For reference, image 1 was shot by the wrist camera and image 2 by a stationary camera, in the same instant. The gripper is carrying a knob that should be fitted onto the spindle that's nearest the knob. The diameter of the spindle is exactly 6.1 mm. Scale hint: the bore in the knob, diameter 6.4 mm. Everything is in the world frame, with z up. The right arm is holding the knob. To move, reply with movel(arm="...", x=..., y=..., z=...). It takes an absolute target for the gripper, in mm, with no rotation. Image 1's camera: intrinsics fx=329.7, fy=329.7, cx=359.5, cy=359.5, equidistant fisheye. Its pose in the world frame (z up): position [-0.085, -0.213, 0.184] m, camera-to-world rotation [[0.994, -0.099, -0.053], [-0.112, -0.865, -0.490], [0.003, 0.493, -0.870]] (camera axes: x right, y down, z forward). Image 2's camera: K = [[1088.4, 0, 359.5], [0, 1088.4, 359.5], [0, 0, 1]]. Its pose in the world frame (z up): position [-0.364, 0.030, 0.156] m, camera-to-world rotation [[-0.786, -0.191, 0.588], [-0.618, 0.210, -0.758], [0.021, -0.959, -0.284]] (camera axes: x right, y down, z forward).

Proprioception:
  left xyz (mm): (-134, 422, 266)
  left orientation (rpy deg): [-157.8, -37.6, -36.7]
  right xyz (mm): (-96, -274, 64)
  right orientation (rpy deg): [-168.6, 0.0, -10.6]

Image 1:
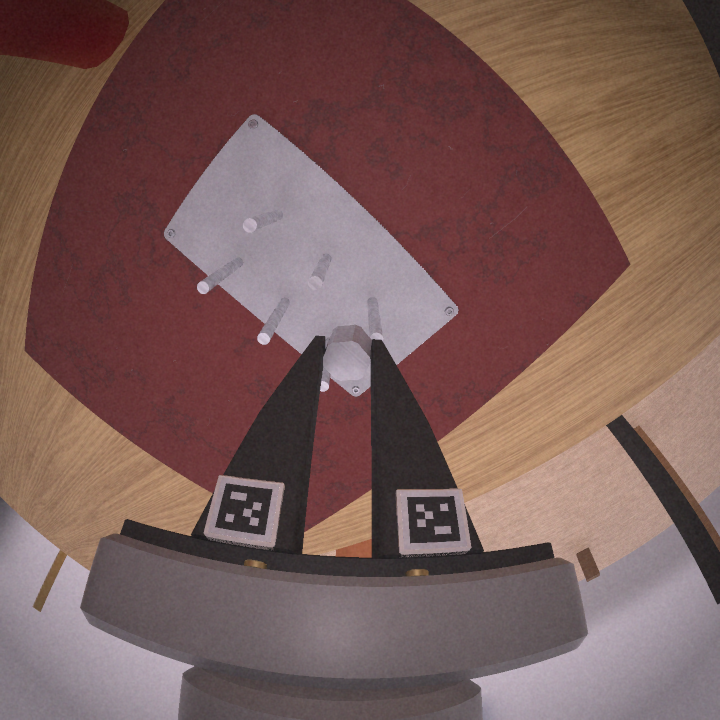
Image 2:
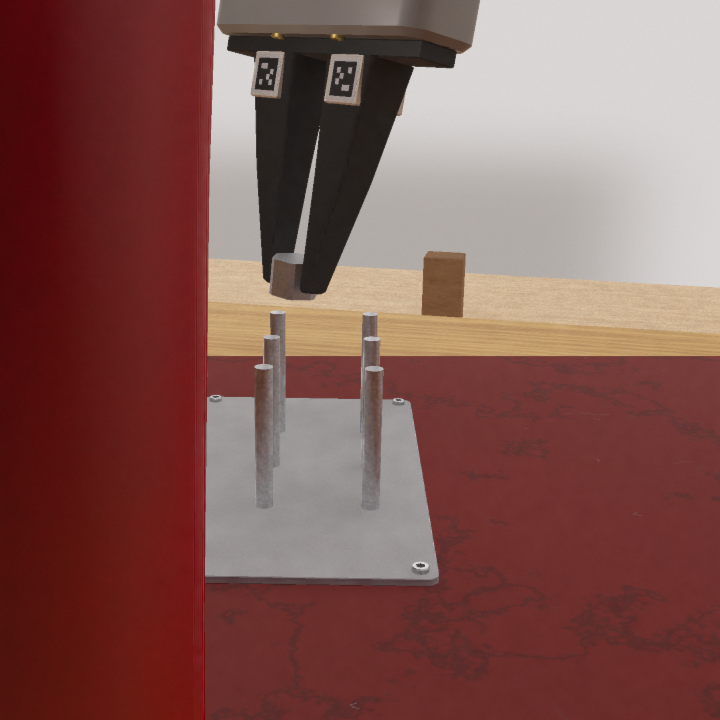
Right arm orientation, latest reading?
[-168.6, 0.0, -10.6]
